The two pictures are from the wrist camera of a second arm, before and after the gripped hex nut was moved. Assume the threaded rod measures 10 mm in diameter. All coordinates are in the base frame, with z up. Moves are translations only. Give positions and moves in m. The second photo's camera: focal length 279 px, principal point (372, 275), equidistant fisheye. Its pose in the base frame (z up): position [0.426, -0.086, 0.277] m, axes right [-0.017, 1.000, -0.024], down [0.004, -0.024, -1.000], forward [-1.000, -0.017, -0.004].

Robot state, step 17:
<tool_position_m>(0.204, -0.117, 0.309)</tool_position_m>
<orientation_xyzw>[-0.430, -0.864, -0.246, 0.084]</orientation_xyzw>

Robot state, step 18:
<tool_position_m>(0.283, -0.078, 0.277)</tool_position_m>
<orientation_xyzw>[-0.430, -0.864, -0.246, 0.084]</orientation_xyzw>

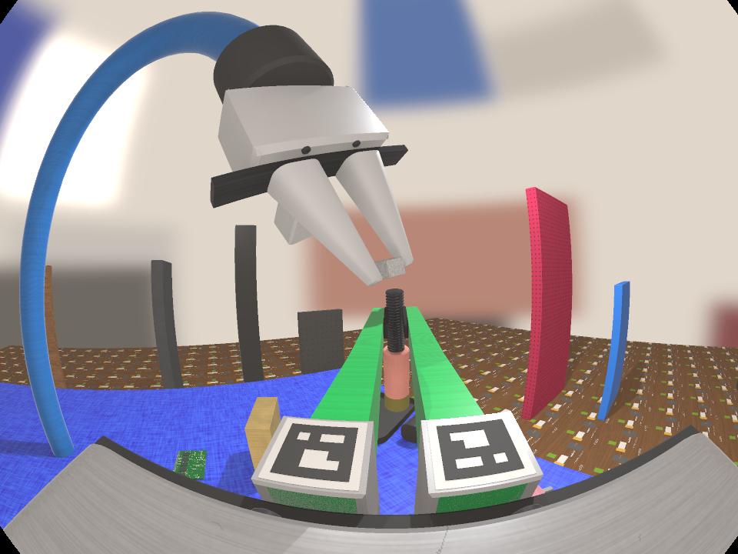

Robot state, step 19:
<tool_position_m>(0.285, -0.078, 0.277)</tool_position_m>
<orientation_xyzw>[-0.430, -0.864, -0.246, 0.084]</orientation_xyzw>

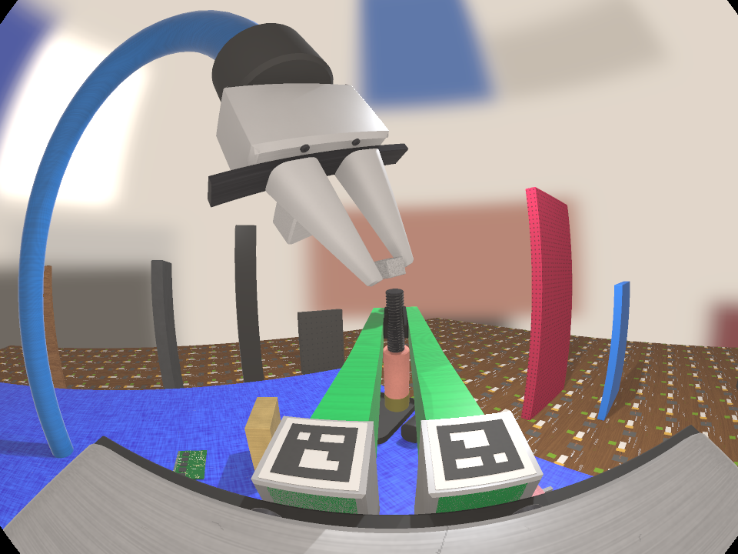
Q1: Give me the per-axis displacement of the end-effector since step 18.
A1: (0.002, 0.000, 0.000)
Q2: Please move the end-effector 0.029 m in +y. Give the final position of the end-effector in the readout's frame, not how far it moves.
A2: (0.285, -0.049, 0.277)
